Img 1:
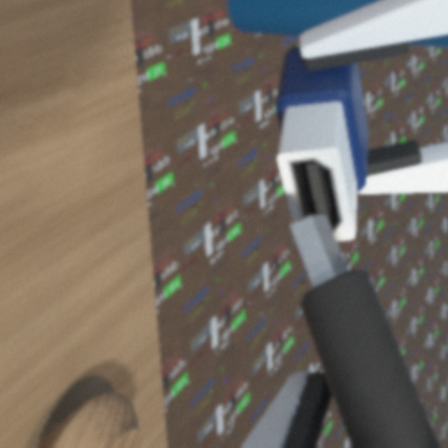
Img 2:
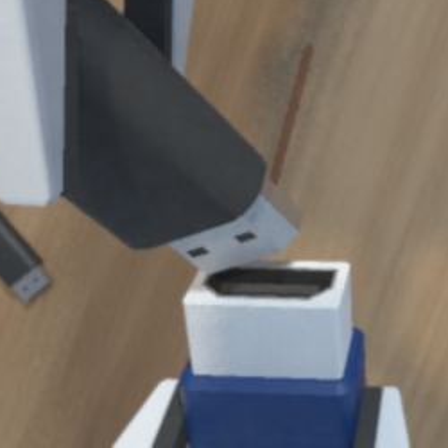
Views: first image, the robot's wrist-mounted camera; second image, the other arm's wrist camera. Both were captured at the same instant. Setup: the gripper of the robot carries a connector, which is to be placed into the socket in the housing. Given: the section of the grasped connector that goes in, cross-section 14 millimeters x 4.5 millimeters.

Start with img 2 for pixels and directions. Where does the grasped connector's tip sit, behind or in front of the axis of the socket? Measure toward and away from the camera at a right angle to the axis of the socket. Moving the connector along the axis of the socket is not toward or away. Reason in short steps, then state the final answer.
Img 2: leading end at (248, 246), socket at (269, 282)
Img 1: leading end at (312, 234), socket at (317, 198)
Let g be the gap along the axis, d the offset away from img 2's camera, and s the offset to the right in img 2
s ≈ -1.9 mm
In img 2 it looks 4.2 mm out along the axis: 0.78 g + 0.62 d + 0.01 s = 4.2
In img 1 it looks -0.3 mm across the axis (right is positive): -0.86 d - 0.52 s = -0.3
Solving: g = 4.2 mm, d = 1.5 mm
=> Behind
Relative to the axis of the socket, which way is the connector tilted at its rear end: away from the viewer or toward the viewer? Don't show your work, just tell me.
Toward
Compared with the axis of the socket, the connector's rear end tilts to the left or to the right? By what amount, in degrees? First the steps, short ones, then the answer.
Leading end at (248, 246)
20 mm back along its center line: (129, 142)
If it were straight, that would be at (233, 87)
The difference has a component of 107.3 px to the left
At about 10.56 px/mm, that's 107.3 / 10.56 = 10.2 mm
Its rear end leans asin(10.2 / 20) = 31° that way, so its leading end points to the right
=> 31 degrees left
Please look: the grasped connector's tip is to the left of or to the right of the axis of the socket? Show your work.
Leading end at (248, 246), socket at (269, 282)
Gap along the axis ≈ 4.2 mm
Pushed straight in, it lands at (251, 277)
Its miss has a component of 17.3 px to the left
Scale that way ≈ 9.15 px/mm
Offset = 17.3 / 9.15 = 1.9 mm
=> Left
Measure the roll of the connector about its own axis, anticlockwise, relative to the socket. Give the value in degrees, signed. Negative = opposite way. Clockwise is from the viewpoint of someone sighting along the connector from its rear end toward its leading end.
-1
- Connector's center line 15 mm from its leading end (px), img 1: (352, 339)
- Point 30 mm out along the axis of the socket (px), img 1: (298, 401)
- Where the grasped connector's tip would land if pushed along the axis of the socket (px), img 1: (314, 211)
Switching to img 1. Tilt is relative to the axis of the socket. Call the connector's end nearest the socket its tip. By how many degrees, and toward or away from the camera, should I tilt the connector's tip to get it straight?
22 degrees, away from the camera.
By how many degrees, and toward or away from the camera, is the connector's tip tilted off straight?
22 degrees, toward the camera.
